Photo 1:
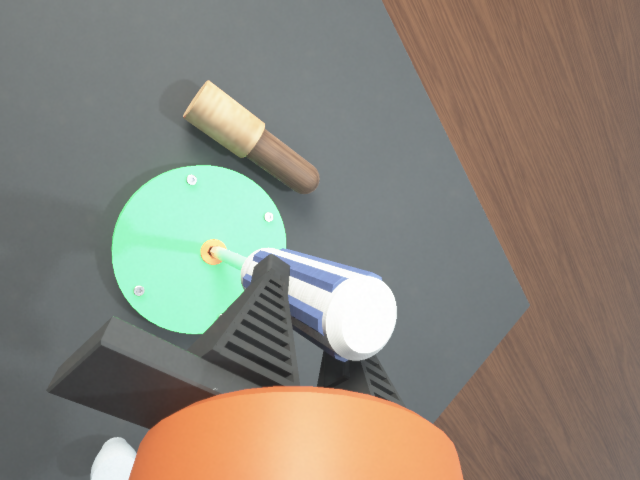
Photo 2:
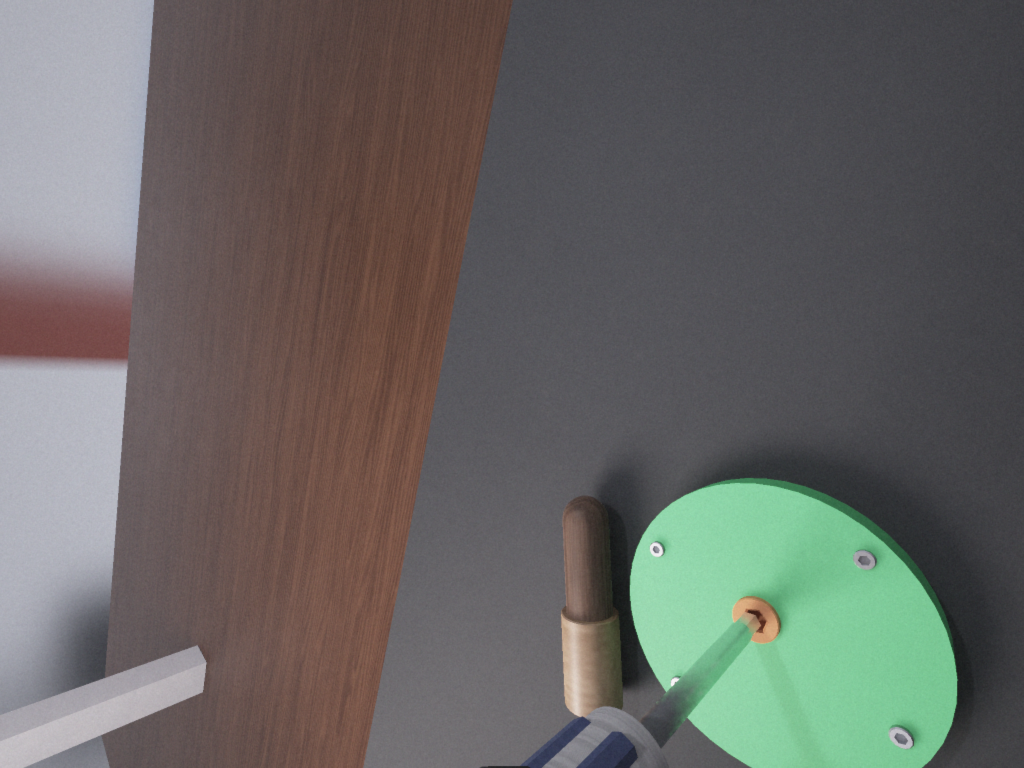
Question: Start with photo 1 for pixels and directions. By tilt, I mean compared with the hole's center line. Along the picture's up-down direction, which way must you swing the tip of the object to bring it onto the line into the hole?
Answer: Upward
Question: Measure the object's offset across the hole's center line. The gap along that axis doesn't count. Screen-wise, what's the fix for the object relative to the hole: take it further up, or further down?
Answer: Take it further down on the screen.
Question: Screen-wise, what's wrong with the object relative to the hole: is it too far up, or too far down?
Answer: It's too far up on the screen.
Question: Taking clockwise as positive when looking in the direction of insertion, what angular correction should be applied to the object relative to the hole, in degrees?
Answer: -9.8°
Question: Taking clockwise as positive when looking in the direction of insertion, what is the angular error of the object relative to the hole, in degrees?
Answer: 9.8°
